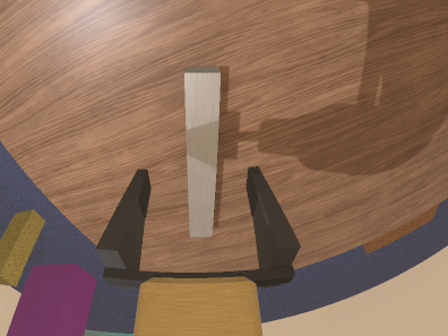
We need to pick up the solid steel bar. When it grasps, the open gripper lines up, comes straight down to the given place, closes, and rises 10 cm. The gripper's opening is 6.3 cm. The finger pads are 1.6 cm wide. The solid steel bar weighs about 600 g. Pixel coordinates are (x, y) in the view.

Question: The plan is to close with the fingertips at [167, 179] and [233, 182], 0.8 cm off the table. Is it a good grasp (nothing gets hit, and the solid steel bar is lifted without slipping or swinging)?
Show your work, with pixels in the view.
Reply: Way in: clear.
The fingers overlap it by 0.8 cm from their tips.
Width at the pads: 2.5 cm
Once gripped, the pads press on it head-on.
Weight: about 600 g
Center of mass: [201, 170], 1.4 cm horizontally from the middle of where it's gripped
The pads can hold that.
Answer: Yes
